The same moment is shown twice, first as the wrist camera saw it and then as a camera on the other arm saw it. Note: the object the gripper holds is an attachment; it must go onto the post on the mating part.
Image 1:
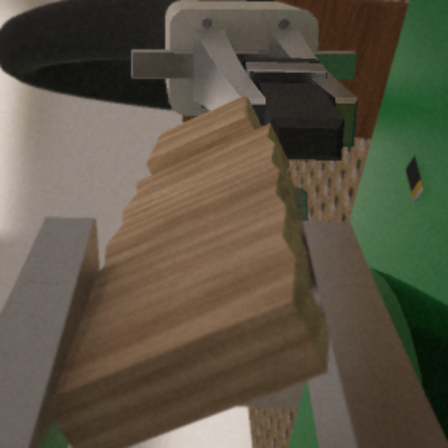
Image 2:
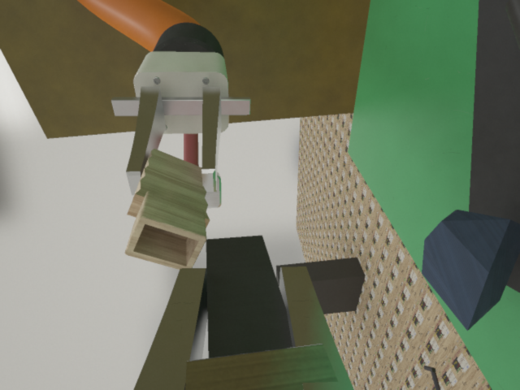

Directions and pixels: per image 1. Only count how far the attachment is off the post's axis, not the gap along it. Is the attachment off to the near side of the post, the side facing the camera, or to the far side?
near

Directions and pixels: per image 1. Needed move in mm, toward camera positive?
-6.2 mm

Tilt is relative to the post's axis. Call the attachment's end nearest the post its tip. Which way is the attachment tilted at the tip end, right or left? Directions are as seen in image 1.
Right

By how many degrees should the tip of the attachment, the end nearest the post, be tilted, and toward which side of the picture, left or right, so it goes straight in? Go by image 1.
2° to the left

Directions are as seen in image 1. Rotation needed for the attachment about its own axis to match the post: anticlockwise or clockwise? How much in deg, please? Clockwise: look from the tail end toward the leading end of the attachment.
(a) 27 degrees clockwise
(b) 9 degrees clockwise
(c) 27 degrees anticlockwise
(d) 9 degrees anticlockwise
a

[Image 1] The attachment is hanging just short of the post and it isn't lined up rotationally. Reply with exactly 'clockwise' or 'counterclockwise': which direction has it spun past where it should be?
counterclockwise

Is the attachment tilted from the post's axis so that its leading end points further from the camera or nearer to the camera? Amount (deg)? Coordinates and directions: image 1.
1 degree further

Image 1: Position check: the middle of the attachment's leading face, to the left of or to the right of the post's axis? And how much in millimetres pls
21.8 mm left

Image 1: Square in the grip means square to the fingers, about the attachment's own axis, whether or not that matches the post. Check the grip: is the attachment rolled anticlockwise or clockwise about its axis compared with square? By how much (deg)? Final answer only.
27 degrees anticlockwise

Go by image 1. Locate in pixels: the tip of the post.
(307, 141)

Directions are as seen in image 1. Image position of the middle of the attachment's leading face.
(216, 143)

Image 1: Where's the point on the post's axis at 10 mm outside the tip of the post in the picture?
(313, 154)

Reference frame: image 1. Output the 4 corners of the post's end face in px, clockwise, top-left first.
(279, 127), (337, 128), (335, 155), (278, 154)

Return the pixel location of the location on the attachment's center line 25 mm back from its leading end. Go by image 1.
(211, 180)

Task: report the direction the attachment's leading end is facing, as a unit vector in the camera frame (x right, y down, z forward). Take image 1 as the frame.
[0.05, -0.21, 0.98]

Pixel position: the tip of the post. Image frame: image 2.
(234, 247)

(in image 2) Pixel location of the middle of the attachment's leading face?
(166, 246)

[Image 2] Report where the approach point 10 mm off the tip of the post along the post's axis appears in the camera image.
(231, 232)

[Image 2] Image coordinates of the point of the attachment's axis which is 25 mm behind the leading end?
(170, 212)

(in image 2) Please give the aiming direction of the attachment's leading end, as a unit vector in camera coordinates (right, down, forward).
[0.20, 0.41, -0.89]

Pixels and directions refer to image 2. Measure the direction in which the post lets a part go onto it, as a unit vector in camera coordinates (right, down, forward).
[0.16, 0.42, -0.89]

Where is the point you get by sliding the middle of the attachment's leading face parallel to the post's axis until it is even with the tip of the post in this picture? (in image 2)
(165, 253)

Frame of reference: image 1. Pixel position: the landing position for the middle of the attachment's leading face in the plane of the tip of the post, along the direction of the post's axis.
(216, 138)
